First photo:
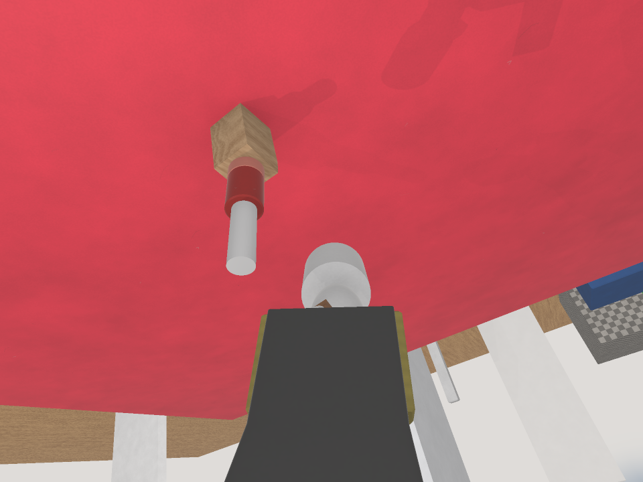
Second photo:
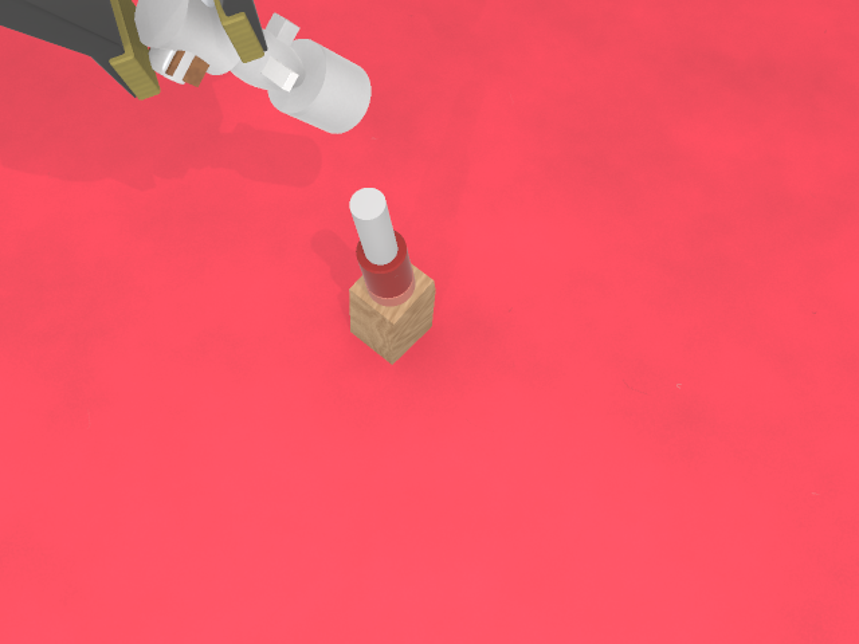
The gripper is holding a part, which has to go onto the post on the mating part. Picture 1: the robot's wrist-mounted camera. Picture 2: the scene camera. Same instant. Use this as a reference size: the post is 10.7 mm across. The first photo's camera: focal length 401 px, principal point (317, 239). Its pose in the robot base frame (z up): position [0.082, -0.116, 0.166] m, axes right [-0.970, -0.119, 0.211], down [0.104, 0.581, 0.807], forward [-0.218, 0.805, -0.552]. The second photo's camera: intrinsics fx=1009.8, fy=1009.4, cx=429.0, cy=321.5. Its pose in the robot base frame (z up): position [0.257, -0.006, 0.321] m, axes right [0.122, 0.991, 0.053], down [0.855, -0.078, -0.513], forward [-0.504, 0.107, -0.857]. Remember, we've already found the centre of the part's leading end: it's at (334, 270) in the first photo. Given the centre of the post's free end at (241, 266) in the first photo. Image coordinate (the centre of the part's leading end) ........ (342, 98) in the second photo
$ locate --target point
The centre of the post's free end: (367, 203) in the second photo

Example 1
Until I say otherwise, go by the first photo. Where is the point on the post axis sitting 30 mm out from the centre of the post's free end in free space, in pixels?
(236, 339)
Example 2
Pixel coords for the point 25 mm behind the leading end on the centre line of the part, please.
(336, 299)
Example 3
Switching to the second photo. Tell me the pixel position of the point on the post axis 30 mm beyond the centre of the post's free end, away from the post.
(351, 148)
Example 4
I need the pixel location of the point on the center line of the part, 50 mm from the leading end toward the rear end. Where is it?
(222, 39)
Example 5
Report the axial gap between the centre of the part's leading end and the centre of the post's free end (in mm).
5.4 mm
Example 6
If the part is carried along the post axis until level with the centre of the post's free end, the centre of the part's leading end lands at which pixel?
(345, 109)
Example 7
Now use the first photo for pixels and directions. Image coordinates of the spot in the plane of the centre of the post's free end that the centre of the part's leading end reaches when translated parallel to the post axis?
(332, 259)
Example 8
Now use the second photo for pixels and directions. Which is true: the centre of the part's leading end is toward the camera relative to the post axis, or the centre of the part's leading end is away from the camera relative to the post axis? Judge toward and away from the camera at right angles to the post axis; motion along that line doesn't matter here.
away
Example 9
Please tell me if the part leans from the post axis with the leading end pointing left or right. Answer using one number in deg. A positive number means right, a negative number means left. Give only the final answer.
31
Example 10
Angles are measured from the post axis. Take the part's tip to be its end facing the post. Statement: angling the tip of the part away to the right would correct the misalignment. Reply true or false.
false
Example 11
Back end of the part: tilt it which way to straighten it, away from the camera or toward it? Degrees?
Away from the camera, 5°
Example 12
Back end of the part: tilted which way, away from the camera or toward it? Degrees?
Toward the camera, 5°
